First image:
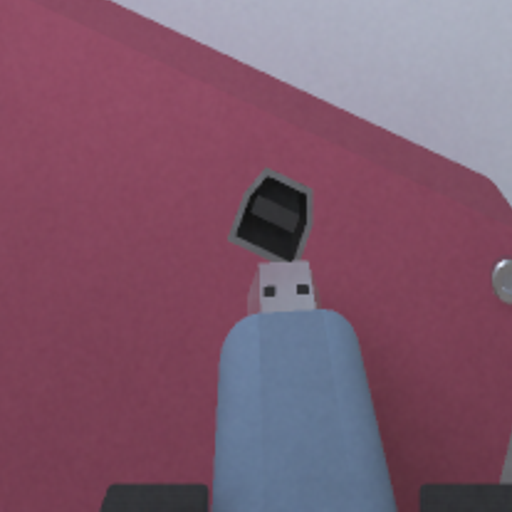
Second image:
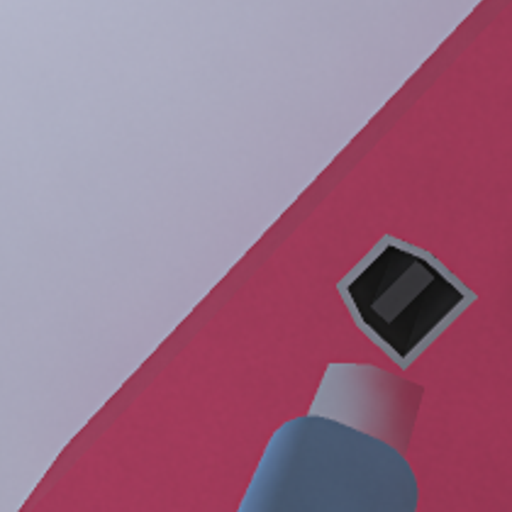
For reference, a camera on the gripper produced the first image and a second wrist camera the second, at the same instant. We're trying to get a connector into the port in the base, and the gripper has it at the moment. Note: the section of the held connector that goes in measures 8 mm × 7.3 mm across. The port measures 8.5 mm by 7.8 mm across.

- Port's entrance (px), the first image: [275, 216]
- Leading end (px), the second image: [364, 412]
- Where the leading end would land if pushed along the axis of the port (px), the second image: [408, 293]
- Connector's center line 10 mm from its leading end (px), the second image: [335, 493]
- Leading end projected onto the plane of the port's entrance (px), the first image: [279, 221]
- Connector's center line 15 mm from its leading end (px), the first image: [291, 399]
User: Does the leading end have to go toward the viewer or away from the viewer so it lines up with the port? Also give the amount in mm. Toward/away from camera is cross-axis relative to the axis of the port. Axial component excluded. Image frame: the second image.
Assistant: 1 mm away
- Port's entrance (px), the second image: [400, 296]
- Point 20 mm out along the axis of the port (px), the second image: [350, 427]
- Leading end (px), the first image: [283, 300]
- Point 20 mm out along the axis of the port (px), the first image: [278, 303]
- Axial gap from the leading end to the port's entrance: 18 mm
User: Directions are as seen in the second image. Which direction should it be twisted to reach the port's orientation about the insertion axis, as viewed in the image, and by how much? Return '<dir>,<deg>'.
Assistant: clockwise,23
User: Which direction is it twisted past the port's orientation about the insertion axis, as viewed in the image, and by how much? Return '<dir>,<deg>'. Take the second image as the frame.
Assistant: counterclockwise,23
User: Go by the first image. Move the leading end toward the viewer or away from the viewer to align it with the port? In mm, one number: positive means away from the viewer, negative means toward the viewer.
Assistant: -1
